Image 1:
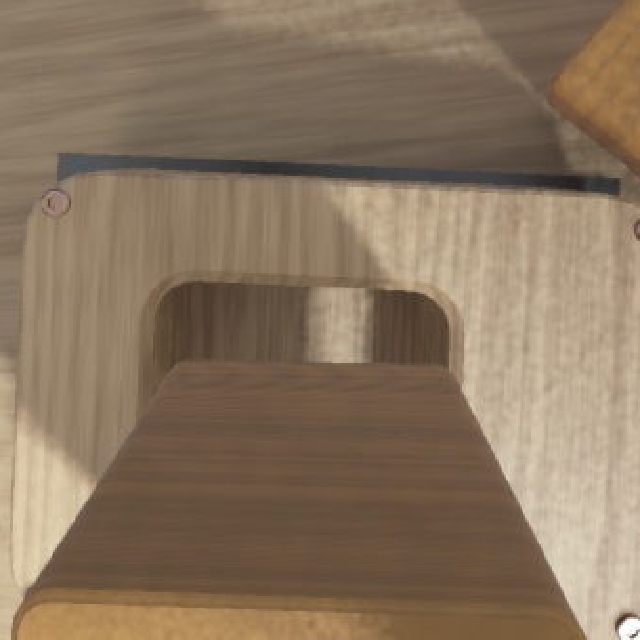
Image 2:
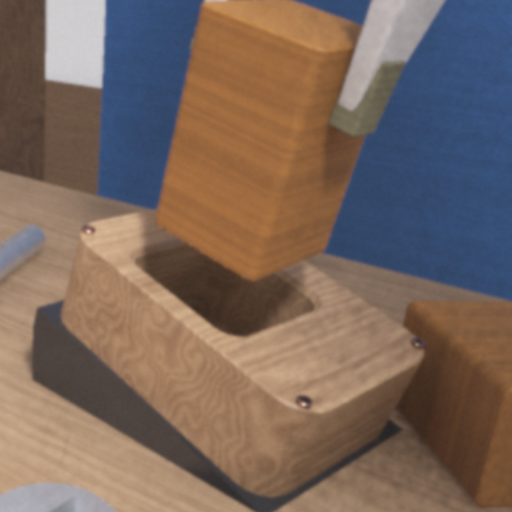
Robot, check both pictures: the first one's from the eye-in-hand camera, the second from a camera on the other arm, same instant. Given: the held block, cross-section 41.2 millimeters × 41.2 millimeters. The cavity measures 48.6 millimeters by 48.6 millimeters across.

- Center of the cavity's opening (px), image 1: (297, 437)
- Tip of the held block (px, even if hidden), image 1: (310, 503)
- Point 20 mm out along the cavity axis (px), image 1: (301, 479)
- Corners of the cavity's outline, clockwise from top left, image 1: (154, 280), (454, 294), (440, 594), (140, 579)
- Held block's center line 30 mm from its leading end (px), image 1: (305, 612)
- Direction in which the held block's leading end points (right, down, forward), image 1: [0.07, -0.04, 1.00]
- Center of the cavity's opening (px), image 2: (227, 278)
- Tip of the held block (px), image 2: (240, 237)
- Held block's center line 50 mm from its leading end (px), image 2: (284, 82)
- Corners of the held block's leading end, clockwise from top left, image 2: (153, 223), (231, 199), (325, 250), (250, 282)
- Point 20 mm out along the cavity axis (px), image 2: (246, 227)
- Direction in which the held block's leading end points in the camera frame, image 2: [-0.17, 0.82, 0.55]
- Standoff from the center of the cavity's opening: 17.9 mm
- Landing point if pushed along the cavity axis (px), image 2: (222, 283)
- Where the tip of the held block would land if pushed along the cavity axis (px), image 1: (306, 462)

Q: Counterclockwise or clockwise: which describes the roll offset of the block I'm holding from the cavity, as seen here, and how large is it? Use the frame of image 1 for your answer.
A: Counterclockwise, 2.6°.

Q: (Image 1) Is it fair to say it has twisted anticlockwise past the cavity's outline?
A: Yes

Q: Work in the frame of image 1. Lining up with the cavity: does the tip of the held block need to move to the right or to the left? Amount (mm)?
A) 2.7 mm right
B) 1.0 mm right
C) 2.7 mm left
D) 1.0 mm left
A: D

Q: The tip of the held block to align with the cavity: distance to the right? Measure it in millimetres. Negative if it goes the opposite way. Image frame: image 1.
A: -1.0

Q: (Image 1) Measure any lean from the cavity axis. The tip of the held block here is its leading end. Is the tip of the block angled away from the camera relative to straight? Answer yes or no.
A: no

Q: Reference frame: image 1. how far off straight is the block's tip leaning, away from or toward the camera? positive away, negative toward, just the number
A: -1.8°

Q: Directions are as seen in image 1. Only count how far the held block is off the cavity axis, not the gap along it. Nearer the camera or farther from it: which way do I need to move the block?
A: Nearer the camera.

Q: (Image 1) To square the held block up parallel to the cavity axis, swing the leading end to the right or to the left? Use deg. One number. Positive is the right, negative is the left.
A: -3.7

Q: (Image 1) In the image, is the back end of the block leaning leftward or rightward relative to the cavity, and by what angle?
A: Leftward, 3.7°
